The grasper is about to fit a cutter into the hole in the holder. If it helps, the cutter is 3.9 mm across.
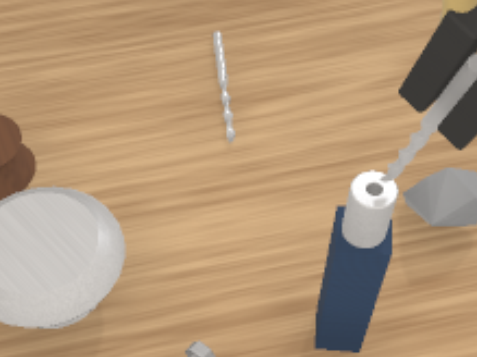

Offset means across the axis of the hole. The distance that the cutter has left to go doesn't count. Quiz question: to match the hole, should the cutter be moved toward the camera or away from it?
Toward it

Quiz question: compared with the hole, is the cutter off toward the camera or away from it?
Away from it

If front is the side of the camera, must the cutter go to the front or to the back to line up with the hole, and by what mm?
To the front, 1 mm.

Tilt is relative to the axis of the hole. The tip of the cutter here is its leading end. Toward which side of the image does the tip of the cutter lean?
Left

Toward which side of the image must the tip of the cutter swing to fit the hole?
Right

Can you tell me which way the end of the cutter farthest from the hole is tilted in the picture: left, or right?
Right

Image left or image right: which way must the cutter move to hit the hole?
Image left

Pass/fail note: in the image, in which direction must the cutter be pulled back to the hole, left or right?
Left

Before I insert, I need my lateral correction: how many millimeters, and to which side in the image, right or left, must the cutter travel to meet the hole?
2 mm, left

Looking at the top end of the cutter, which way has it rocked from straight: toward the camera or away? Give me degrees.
Toward the camera, 18.3°
